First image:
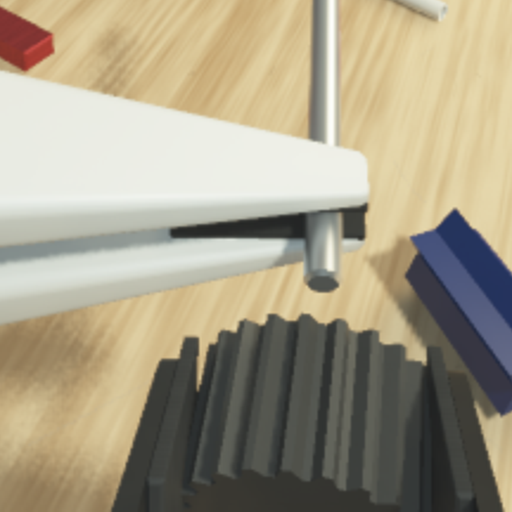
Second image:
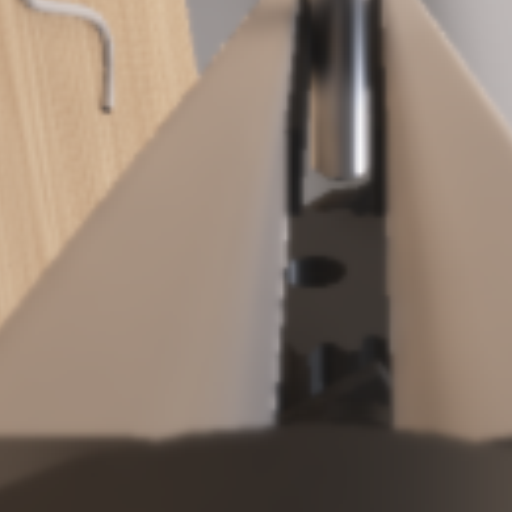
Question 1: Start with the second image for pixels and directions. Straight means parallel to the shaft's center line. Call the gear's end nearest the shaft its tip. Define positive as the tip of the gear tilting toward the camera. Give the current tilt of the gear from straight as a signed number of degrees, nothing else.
-6
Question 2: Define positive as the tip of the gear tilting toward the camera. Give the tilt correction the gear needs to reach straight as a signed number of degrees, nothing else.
6
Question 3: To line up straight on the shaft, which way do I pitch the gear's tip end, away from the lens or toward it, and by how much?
Toward the lens, 6°
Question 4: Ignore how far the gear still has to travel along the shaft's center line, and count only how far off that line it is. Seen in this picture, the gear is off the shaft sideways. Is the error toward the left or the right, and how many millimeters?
Toward the left, 2.9 mm
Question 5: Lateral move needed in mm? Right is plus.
2.9 mm
